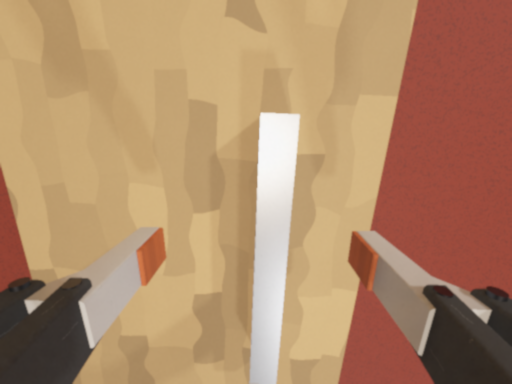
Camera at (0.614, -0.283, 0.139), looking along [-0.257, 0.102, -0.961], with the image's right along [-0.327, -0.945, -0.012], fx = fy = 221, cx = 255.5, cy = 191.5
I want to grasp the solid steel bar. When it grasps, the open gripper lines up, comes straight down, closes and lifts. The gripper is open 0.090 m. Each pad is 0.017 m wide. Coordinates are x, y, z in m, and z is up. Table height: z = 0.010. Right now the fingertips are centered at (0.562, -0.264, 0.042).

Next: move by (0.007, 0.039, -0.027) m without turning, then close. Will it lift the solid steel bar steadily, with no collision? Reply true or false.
false
